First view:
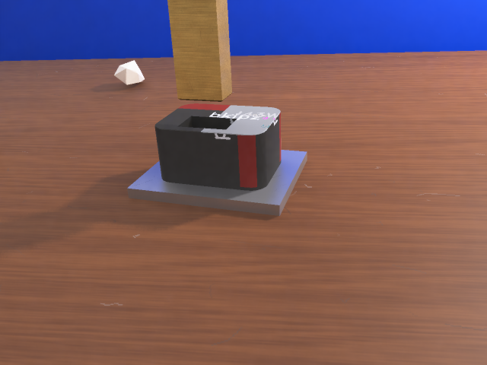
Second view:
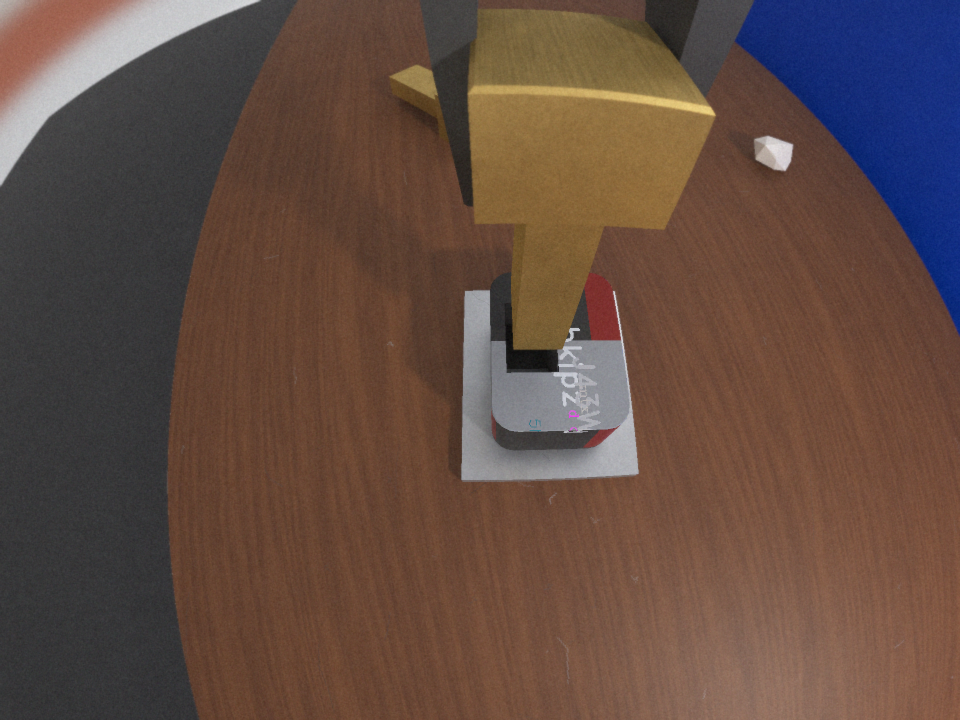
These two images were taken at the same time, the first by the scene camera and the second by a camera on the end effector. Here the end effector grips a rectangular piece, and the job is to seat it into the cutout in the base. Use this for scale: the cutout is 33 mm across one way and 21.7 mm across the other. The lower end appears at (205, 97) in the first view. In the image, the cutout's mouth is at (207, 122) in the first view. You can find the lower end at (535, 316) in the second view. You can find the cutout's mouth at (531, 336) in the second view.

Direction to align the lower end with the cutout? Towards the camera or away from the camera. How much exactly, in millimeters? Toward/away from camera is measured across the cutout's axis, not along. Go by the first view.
towards, 0.6 mm
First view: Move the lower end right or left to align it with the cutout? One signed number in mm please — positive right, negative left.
0.2
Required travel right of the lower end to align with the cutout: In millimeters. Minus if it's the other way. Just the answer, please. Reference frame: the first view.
0.2
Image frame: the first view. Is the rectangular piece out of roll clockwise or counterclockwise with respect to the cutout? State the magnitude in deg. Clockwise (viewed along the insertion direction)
0 degrees
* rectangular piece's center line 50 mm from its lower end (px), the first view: (198, 14)
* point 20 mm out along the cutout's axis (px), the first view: (205, 92)
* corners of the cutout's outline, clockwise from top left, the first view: (177, 126), (191, 116), (237, 118), (226, 129)
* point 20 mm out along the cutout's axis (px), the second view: (535, 312)
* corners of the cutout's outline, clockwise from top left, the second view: (504, 303), (553, 303), (559, 372), (506, 372)
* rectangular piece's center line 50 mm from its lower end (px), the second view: (550, 231)
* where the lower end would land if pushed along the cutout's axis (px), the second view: (532, 335)
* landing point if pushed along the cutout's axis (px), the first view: (207, 122)
